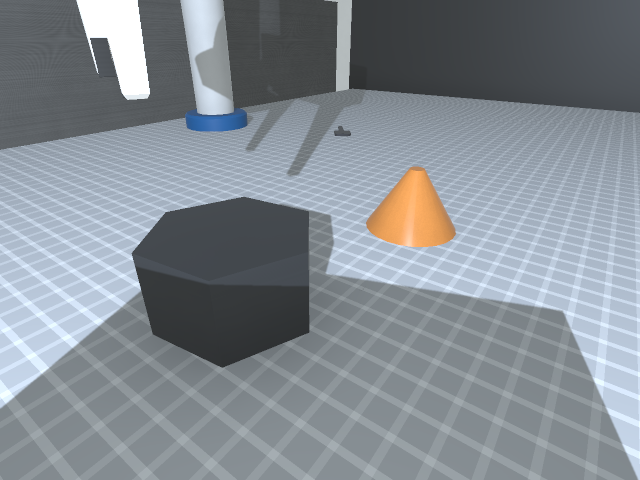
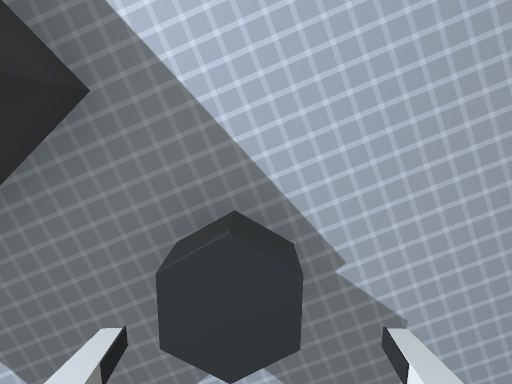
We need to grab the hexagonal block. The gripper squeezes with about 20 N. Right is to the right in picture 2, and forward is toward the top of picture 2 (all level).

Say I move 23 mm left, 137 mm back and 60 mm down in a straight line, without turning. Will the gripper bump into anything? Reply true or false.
false
